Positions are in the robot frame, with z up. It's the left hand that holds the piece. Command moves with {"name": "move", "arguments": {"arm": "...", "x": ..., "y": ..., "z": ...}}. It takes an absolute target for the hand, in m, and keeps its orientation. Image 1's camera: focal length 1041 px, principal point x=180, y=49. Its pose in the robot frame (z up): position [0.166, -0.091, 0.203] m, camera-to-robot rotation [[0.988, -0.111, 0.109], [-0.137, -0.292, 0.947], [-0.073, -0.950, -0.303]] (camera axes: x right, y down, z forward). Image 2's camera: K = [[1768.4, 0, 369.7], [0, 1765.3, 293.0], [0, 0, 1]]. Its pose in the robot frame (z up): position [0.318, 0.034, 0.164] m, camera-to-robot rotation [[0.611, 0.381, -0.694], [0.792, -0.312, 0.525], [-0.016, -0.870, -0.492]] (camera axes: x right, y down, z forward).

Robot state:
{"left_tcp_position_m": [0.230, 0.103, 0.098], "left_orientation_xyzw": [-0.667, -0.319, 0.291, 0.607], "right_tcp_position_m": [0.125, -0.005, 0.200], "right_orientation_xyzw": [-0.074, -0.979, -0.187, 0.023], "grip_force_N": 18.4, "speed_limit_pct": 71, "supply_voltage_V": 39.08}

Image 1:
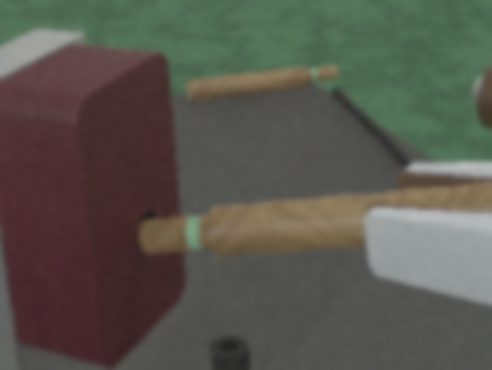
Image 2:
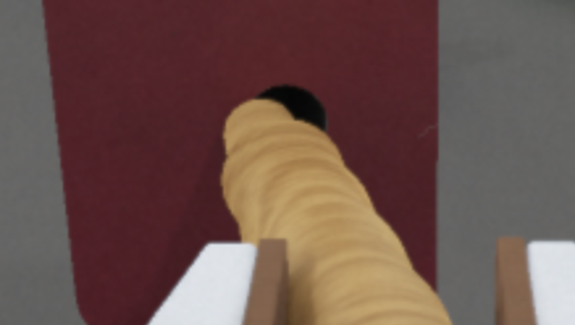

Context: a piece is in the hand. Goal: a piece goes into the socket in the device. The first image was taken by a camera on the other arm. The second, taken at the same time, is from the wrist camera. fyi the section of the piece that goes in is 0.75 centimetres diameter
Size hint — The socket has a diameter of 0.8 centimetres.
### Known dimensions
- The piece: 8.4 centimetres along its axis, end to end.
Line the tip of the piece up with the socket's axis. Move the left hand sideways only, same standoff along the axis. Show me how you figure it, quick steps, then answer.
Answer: Now at [0.230, 0.103, 0.098]
Move by [0.002, 0.002, 0.001]
x: 0.230 + 0.002 = 0.232
y: 0.103 + 0.002 = 0.105
z: 0.098 + 0.001 = 0.099
So: {"name": "move", "arguments": {"arm": "left", "x": 0.232, "y": 0.105, "z": 0.099}}
